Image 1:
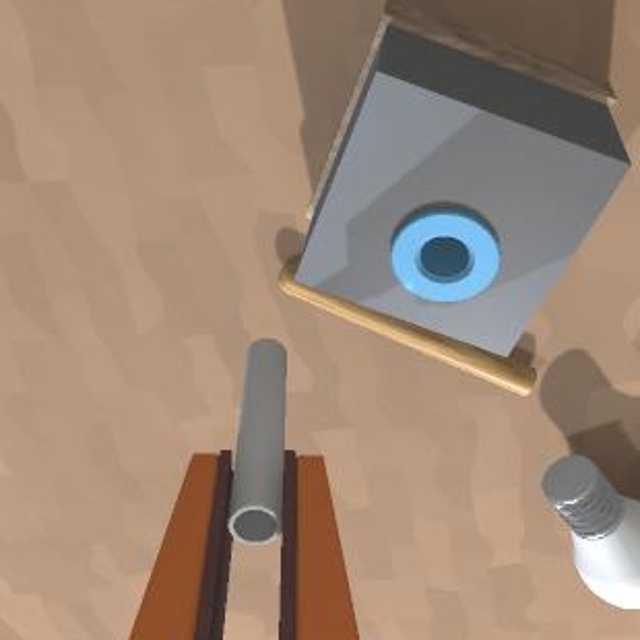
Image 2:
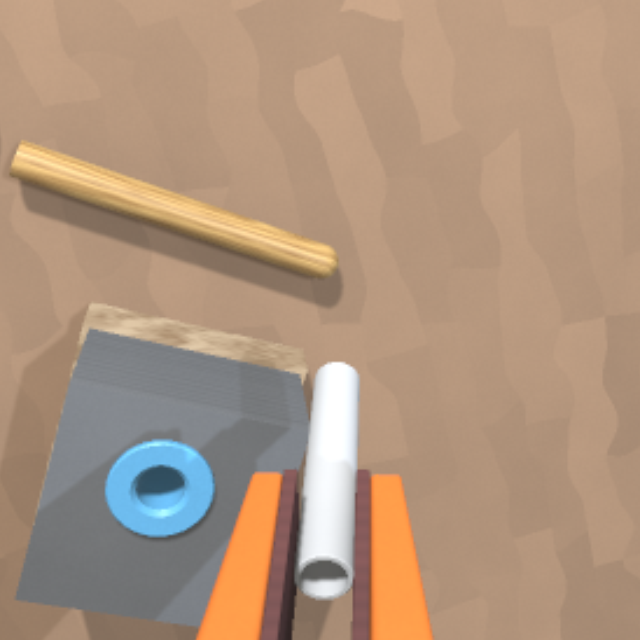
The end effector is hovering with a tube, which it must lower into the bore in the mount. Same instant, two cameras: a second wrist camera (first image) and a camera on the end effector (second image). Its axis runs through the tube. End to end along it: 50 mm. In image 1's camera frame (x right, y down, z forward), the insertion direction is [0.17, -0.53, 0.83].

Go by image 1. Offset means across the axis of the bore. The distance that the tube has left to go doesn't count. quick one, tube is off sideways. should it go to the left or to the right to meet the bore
to the right
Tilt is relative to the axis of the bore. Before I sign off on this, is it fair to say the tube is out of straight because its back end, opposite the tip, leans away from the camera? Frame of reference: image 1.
No
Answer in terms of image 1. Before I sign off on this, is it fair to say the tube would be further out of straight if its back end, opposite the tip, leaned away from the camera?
No
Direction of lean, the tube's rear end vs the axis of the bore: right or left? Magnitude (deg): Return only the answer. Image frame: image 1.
Right, 8°
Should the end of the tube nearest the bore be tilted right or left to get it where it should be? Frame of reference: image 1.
right
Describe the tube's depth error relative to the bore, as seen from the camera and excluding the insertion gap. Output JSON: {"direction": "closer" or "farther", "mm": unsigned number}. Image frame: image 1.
{"direction": "farther", "mm": 28.7}
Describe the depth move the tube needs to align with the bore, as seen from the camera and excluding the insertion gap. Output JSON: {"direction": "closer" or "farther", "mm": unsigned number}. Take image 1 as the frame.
{"direction": "closer", "mm": 28.7}
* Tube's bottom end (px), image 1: x=266, y=355
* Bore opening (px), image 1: x=444, y=259
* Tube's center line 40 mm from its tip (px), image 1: x=258, y=483
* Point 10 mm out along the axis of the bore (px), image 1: x=443, y=288
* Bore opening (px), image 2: x=160, y=491
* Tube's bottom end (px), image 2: x=337, y=381
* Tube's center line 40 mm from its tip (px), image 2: x=327, y=528
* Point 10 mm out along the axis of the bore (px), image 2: x=157, y=520
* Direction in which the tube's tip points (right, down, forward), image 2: [0.01, -0.41, 0.91]
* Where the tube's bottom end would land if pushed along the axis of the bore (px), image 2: x=333, y=366
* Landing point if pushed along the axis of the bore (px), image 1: x=272, y=336
